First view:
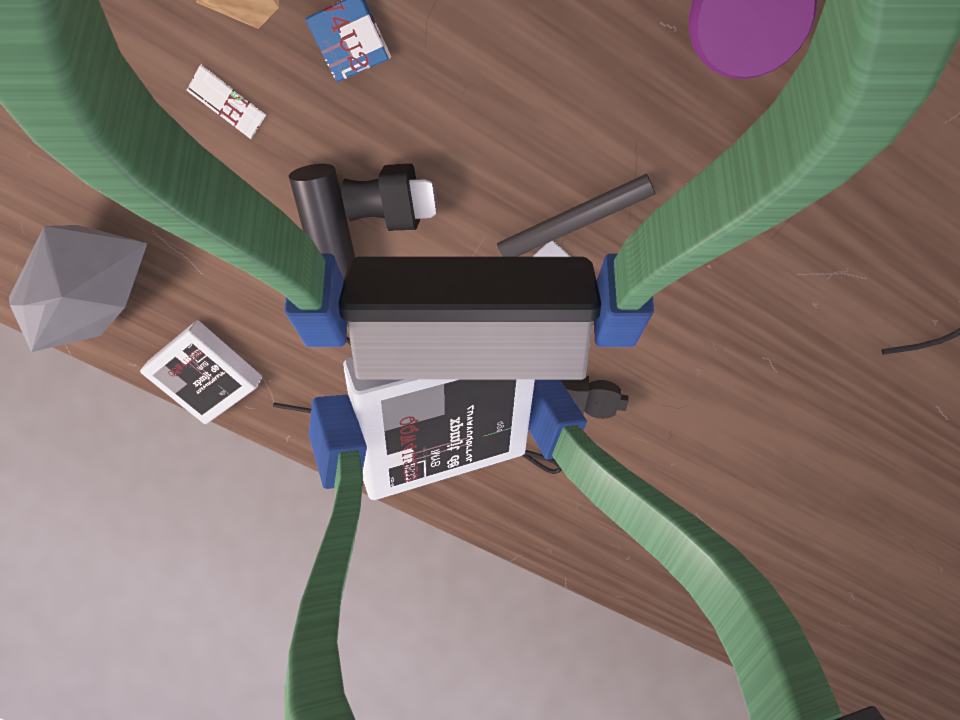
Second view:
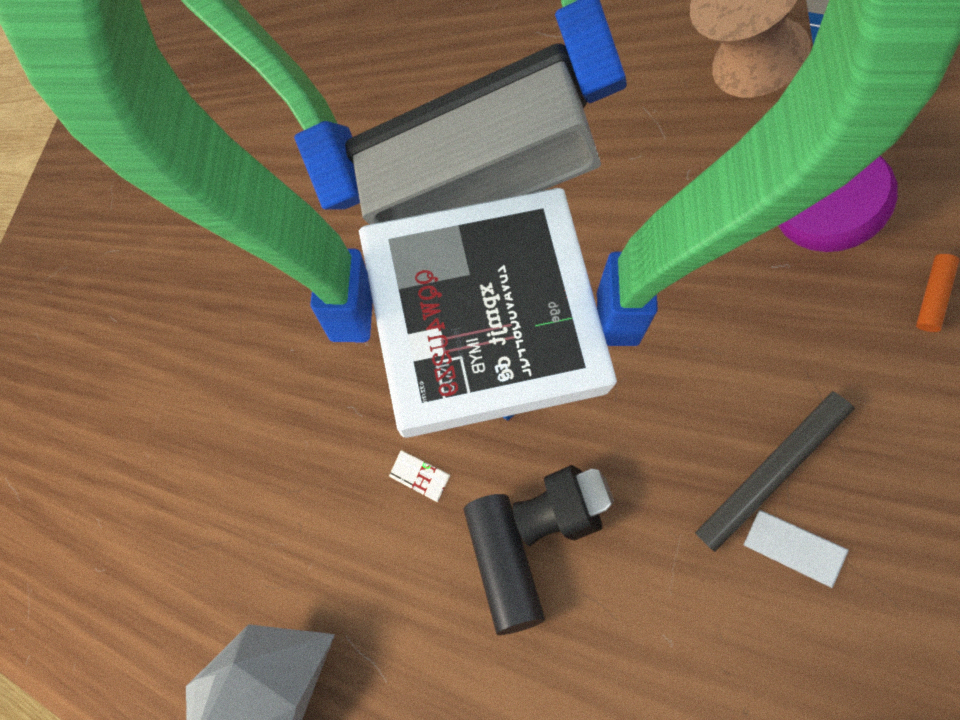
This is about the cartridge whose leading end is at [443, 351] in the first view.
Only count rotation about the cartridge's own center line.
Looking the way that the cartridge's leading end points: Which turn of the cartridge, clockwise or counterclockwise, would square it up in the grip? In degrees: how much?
2 degrees counterclockwise

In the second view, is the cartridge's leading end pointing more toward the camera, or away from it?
away

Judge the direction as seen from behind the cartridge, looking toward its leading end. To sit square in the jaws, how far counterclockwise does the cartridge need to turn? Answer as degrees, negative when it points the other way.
2
